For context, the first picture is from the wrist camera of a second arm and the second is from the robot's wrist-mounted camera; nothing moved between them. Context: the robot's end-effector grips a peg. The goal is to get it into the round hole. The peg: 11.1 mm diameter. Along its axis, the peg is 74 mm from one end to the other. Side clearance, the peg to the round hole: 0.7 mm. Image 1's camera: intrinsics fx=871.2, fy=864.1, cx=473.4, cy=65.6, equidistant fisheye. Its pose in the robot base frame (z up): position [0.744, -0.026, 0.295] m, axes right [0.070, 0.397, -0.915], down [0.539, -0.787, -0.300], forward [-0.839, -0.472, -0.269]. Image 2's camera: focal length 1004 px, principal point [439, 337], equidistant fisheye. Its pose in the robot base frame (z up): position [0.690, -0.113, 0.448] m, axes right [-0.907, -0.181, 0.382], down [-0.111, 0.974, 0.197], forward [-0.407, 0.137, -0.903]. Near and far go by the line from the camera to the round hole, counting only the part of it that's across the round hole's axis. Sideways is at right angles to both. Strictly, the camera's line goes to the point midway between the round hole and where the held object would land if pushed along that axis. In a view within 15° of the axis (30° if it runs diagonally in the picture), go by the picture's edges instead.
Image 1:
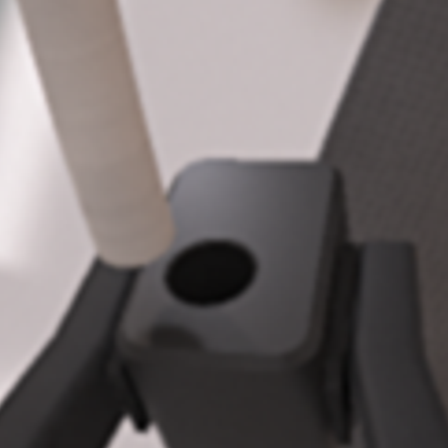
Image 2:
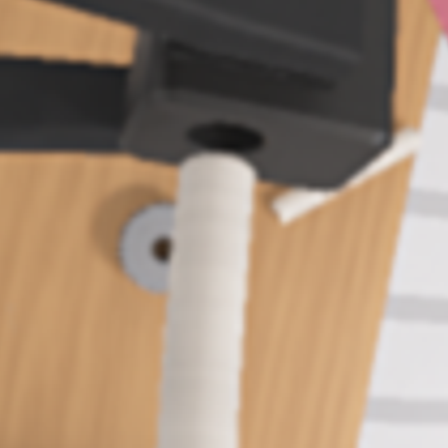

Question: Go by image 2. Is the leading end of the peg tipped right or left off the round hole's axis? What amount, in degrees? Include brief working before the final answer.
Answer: Leading end at [217, 165]
30 mm back along its center line: [201, 363]
If it were straight, that would be at [201, 363]
The difference has a component of 0.0 px left
At about 7.04 px/mm, that's 0.0 / 7.04 = 0.0 mm
Its tail end leans asin(0.0 / 30) = 0° that way
=> 0°
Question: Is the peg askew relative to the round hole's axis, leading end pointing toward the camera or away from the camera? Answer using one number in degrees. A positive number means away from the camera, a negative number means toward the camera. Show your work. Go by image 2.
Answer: If it were straight, the peg would be seen about 68° from end-on
It's seen about 68° from end-on
Its tail end leans 68 - 68 = 0°
=> 0
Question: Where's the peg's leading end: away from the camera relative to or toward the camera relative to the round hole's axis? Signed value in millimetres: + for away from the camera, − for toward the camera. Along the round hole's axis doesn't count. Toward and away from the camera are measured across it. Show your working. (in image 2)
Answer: Image 2: leading end at [217, 165], round hole at [225, 140]
Image 1: leading end at [136, 241], round hole at [210, 271]
Let g be the gap along the axis, d the offset away from image 2's camera, and s the offset to the right in image 2
s ≈ -0.8 mm
In image 2 it looks 3.9 mm out along the axis: 0.91 g + 0.4 d = 3.9
In image 1 it looks -8.6 mm across the axis (right is positive): 0.99 d + 0.15 s = -8.6
Solving: g = 8.1 mm, d = -8.6 mm
=> -8.6
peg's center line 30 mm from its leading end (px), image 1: [79, 46]
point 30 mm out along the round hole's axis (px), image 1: [165, 91]
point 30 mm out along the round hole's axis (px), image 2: [209, 322]
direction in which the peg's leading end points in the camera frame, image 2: [0.02, -0.97, 0.23]
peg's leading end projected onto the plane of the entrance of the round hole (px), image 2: [222, 117]
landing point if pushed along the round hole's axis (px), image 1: [150, 283]
